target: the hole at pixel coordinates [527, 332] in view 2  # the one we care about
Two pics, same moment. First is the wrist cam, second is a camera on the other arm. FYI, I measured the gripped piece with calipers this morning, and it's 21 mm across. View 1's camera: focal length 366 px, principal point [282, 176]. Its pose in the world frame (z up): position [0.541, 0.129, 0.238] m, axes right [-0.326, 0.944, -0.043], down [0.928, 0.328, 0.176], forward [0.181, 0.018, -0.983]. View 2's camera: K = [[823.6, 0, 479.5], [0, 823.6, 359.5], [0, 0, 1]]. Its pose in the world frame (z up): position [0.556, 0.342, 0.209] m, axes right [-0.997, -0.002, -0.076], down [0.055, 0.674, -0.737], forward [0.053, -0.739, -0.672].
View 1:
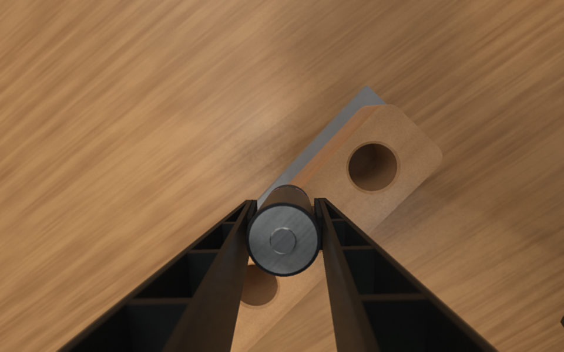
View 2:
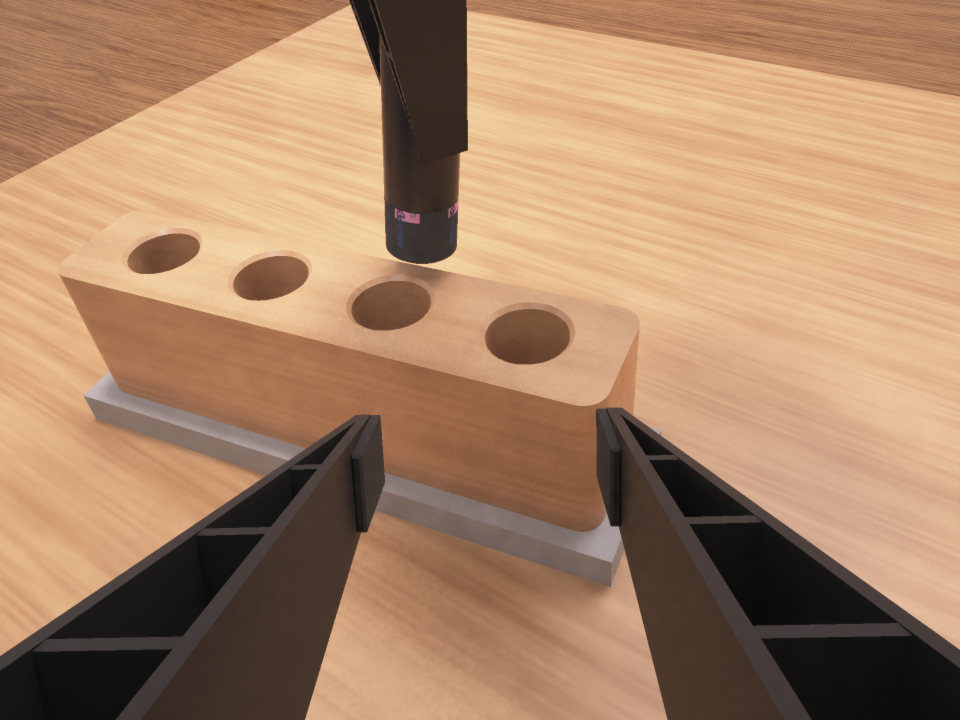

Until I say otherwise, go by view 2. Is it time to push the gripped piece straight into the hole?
No. Tilt the gripped piece's tail end 7.3 degrees left, pivoting on its tip. Shift the gripped piece 27.1 mm right and 34.6 mm towards the camera. Then guide it straight in.
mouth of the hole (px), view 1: [373, 167]
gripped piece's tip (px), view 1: [288, 206]
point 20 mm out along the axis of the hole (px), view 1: [382, 175]
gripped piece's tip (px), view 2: [421, 245]
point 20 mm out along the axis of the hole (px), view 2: [524, 272]
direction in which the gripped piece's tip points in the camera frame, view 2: [-0.05, 0.76, 0.65]
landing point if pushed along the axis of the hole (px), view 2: [424, 267]
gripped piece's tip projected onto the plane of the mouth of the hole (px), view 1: [288, 202]
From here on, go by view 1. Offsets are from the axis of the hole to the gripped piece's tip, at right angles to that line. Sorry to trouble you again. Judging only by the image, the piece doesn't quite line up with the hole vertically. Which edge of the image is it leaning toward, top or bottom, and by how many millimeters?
Bottom, 17.3 mm
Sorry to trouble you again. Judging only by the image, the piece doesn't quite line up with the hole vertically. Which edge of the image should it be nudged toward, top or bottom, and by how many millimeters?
Top, 17.3 mm
